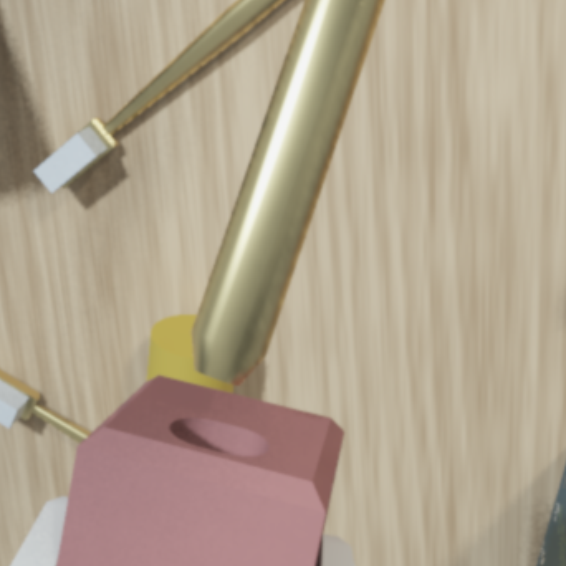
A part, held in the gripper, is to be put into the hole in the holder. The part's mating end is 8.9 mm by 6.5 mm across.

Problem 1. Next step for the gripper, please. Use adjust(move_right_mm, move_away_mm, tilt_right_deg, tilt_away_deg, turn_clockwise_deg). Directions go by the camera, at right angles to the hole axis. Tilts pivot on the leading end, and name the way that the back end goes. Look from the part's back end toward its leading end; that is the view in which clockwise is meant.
adjust(1.5, 1.1, -8, -13, 3)

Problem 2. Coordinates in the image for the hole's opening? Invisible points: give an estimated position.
(219, 436)

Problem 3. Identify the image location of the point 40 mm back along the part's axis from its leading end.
(328, 47)

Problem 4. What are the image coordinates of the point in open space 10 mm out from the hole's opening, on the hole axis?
(235, 352)

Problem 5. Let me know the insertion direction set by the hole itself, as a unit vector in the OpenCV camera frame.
[-0.18, 0.98, 0.13]

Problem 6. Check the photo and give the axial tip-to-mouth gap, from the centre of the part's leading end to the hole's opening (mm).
7 mm

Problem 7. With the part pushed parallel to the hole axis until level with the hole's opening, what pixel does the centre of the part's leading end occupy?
(205, 437)
